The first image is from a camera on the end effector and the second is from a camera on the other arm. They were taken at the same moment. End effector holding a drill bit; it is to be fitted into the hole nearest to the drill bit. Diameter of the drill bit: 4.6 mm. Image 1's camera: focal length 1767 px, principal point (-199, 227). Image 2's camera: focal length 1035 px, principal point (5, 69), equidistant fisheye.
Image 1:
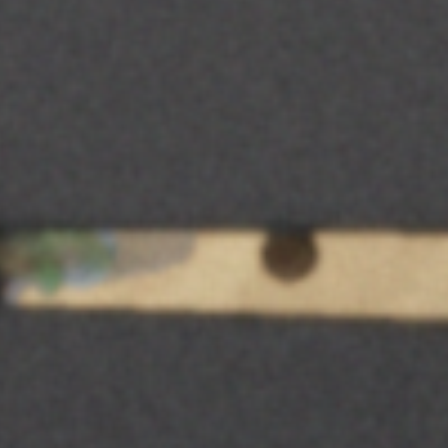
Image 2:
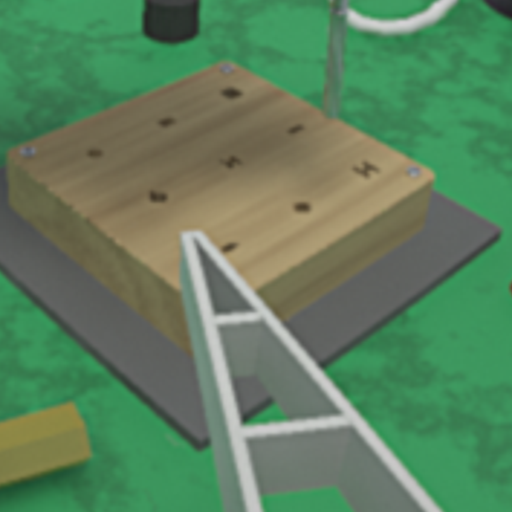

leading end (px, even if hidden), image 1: (167, 238)
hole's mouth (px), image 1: (288, 254)
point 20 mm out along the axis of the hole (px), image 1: (251, 251)
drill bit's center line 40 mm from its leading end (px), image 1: (30, 258)
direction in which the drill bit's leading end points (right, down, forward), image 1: [0.37, -0.02, 0.93]
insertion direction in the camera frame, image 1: [0.40, 0.03, 0.92]
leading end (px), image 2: (330, 116)
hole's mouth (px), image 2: (302, 206)
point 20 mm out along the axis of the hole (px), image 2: (310, 145)
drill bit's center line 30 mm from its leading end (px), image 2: (339, 7)
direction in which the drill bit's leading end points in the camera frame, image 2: [0.07, 0.90, 0.43]
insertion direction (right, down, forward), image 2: [0.05, 0.88, 0.48]
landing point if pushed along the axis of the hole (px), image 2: (318, 209)
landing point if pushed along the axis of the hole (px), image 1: (238, 245)
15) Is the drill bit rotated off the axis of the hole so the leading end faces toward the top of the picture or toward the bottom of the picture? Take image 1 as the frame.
up
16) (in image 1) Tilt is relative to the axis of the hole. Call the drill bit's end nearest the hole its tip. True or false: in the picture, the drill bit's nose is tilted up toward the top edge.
True
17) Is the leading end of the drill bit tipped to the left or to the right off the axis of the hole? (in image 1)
left
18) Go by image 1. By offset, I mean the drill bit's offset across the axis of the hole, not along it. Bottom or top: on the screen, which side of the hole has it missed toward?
top
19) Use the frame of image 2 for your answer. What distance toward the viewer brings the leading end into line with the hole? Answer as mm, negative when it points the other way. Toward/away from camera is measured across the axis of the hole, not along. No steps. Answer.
-0.6
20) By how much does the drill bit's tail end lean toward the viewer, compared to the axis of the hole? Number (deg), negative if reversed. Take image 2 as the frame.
-3
